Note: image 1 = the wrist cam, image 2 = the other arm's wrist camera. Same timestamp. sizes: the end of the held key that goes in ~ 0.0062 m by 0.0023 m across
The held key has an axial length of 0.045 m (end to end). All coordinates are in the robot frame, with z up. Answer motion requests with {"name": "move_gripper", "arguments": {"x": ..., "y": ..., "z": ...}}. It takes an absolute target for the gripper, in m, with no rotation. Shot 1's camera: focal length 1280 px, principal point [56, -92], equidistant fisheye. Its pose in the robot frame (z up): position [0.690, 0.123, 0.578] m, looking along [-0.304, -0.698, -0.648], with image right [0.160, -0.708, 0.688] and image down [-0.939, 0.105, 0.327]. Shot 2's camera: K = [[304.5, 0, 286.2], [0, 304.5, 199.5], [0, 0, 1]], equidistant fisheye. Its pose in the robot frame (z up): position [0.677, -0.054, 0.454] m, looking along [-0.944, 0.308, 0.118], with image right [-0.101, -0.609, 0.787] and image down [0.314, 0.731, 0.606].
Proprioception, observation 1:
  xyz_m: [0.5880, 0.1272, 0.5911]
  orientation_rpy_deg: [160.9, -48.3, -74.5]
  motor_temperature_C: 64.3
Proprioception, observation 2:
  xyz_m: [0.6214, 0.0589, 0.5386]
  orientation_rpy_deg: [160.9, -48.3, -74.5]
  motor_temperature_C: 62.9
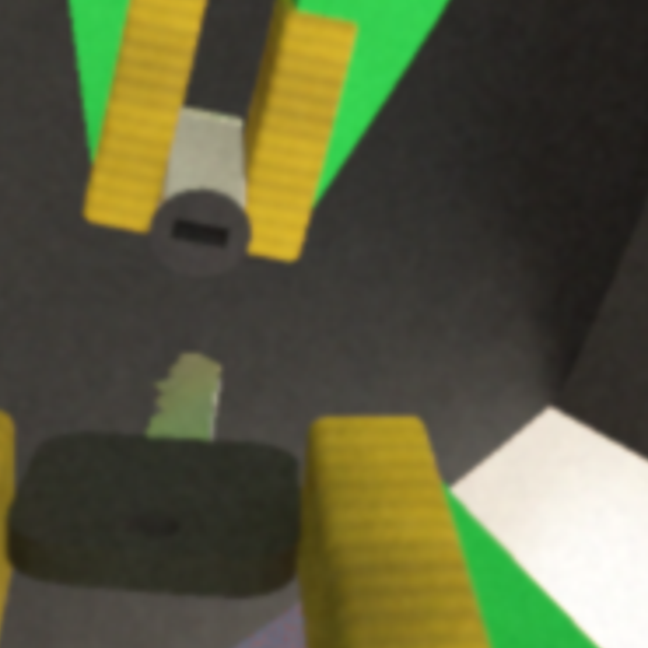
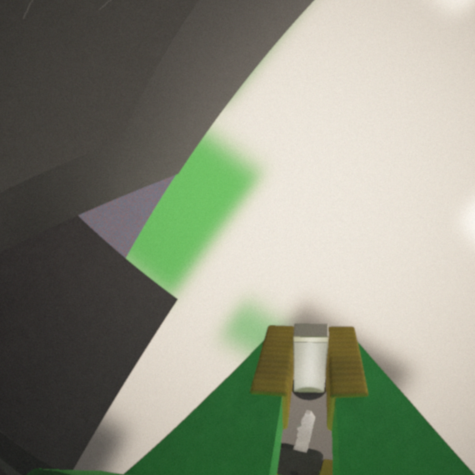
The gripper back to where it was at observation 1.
{"name": "move_gripper", "arguments": {"x": 0.5880, "y": 0.1272, "z": 0.5911}}
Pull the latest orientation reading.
[160.9, -48.3, -74.5]
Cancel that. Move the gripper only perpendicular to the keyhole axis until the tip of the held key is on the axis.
{"name": "move_gripper", "arguments": {"x": 0.6242, "y": 0.0589, "z": 0.5386}}
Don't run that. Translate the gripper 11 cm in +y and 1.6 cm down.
{"name": "move_gripper", "arguments": {"x": 0.6214, "y": 0.1689, "z": 0.5226}}
